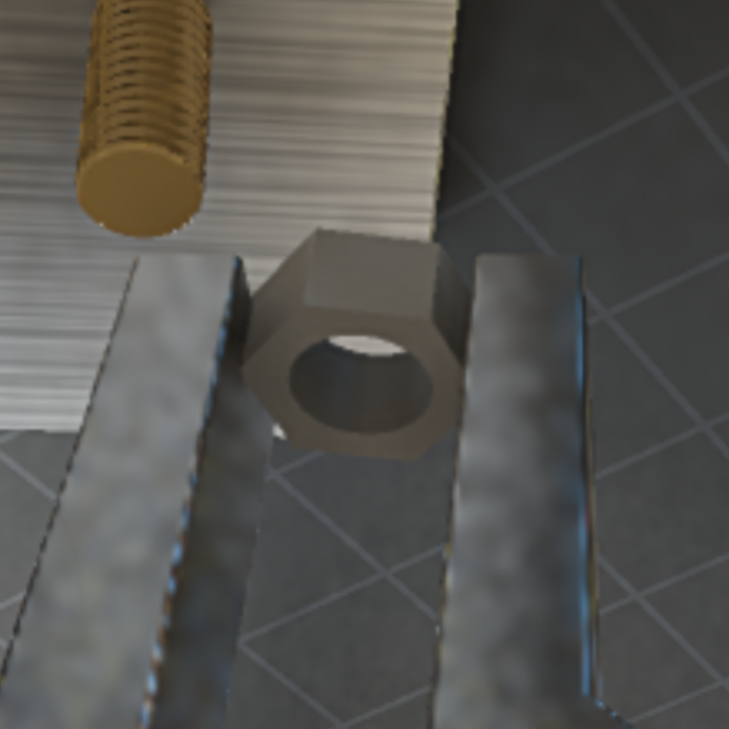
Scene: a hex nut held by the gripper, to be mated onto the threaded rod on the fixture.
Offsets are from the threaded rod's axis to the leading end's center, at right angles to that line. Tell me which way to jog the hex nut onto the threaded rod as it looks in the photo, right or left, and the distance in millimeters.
Left, 14 millimeters
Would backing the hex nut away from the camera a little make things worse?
Yes
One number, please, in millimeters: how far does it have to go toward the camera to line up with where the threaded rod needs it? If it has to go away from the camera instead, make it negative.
+3 mm
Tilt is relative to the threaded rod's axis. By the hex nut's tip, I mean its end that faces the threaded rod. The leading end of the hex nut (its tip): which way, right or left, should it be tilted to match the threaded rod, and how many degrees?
Left, 6°
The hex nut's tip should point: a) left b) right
a
